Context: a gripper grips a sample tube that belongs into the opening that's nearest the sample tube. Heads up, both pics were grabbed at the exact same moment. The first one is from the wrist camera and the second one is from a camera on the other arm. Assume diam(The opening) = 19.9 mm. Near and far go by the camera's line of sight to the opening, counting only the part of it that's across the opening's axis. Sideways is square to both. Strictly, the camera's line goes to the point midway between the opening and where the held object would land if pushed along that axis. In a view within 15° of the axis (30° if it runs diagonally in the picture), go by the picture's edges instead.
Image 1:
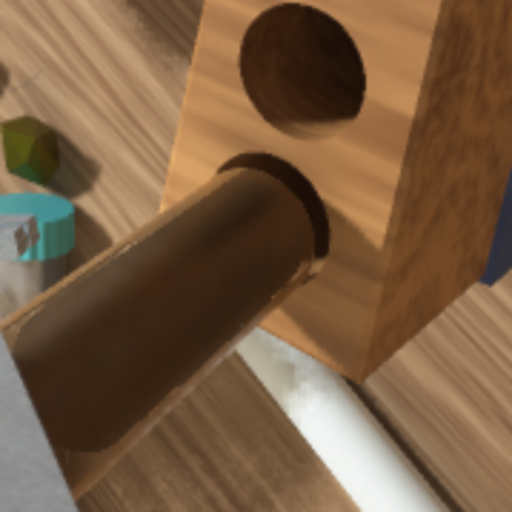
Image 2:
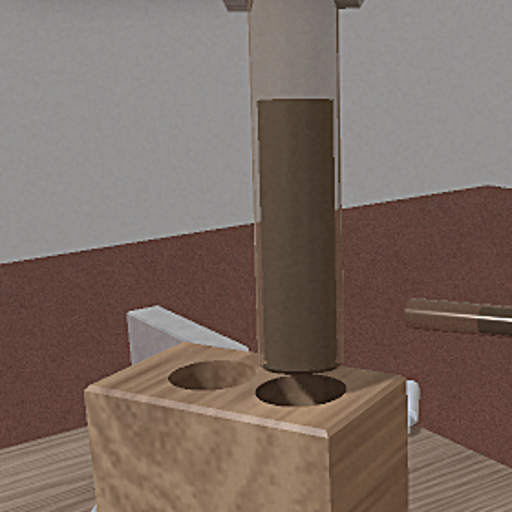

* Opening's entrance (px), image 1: [266, 220]
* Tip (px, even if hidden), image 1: [255, 231]
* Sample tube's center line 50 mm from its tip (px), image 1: [97, 359]
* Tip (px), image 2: [300, 365]
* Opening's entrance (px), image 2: [301, 390]
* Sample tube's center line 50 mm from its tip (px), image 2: [295, 130]
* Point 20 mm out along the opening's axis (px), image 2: [297, 301]
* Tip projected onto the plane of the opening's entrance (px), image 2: [302, 388]
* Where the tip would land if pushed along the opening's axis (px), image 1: [272, 221]
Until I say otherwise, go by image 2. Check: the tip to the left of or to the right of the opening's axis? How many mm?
0 mm
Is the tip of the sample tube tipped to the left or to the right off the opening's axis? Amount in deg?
Left, 1°
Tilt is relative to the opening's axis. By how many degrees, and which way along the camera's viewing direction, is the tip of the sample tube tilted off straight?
7° toward the camera
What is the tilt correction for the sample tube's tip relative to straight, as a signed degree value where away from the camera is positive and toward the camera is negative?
+7°
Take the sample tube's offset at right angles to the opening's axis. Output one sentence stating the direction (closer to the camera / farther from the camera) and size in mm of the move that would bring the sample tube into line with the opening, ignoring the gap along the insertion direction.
Move it 1 mm closer to the camera.
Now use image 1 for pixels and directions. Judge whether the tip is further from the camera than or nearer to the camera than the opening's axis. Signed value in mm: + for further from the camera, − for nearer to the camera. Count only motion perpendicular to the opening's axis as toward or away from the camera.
-1
